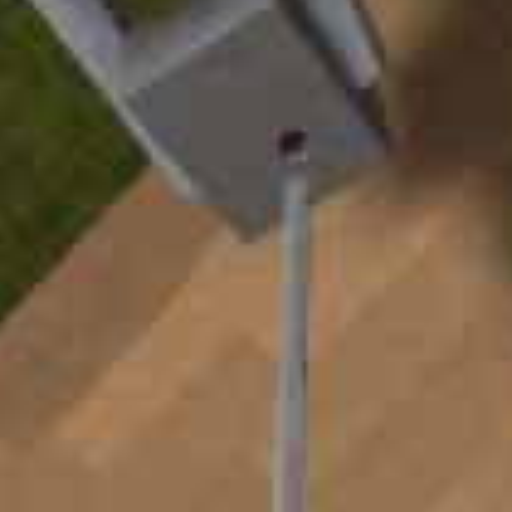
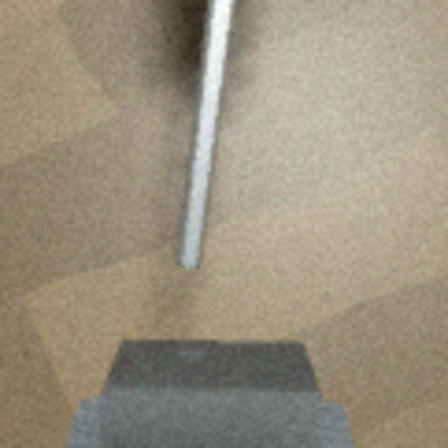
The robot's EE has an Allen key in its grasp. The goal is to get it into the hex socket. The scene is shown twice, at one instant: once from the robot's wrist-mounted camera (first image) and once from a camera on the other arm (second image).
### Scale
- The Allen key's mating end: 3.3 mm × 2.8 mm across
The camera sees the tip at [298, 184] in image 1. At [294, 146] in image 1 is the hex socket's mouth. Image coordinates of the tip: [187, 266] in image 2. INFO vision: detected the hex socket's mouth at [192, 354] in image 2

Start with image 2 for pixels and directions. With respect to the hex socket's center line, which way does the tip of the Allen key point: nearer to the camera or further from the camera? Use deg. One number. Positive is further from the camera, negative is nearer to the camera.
-2
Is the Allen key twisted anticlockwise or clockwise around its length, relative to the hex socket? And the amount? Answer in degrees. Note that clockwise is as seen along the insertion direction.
Unclear from this view: somewhere between 55 deg clockwise and 6 deg clockwise. A closer look or another angle would help.
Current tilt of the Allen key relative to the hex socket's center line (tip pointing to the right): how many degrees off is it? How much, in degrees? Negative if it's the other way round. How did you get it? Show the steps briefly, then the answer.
Tip at [187, 266]
20 mm back along its center line: [209, 96]
If it were straight, that would be at [190, 94]
The difference has a component of 19.3 px to the right
At about 8.61 px/mm, that's 19.3 / 8.61 = 2.2 mm
Its back end leans asin(2.2 / 20) = 6° that way, so its tip points to the left
So: -6
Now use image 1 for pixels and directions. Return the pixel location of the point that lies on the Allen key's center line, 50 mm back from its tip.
[287, 492]
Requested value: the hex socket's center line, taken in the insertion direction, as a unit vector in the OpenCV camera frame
[-0.07, -0.71, 0.70]
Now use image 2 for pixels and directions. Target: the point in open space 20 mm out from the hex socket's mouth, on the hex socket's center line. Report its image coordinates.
[195, 187]
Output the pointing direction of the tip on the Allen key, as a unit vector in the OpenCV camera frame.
[-0.14, 0.98, 0.14]
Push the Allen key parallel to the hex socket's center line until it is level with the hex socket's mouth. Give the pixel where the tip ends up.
[186, 356]
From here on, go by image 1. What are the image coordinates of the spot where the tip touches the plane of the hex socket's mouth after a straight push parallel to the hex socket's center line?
[294, 137]
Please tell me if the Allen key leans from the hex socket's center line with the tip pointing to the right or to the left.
Right
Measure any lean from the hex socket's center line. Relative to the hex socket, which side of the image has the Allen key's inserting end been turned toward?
Right
